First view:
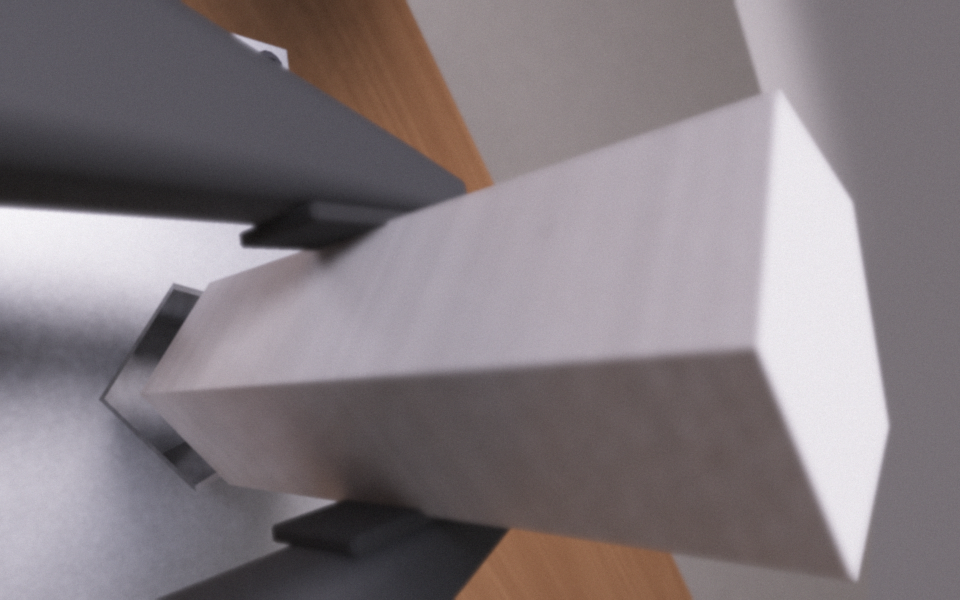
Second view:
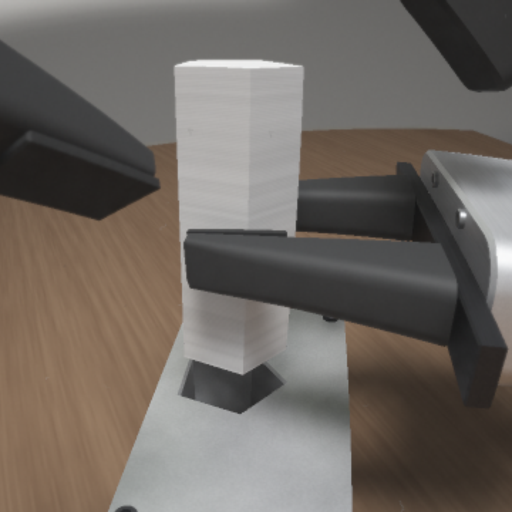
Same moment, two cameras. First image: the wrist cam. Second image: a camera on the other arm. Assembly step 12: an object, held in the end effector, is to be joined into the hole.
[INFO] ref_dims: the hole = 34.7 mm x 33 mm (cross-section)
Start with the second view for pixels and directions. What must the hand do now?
Move the object 1 mm to the left. Then slide it straight in.
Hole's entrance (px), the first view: (217,381)
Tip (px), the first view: (250,378)
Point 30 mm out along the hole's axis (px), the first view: (313,370)
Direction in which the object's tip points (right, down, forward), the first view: [-0.74, 0.13, 0.66]
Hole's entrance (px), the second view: (229,377)
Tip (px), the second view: (232,343)
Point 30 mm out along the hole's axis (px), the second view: (228,298)
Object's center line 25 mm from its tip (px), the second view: (234,273)
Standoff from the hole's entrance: 14 mm
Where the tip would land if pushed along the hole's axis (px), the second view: (233,378)
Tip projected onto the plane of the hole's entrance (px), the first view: (211,382)
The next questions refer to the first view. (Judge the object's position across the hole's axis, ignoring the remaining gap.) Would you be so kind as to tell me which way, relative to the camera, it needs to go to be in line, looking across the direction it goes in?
Away from the camera
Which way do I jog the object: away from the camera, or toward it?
away
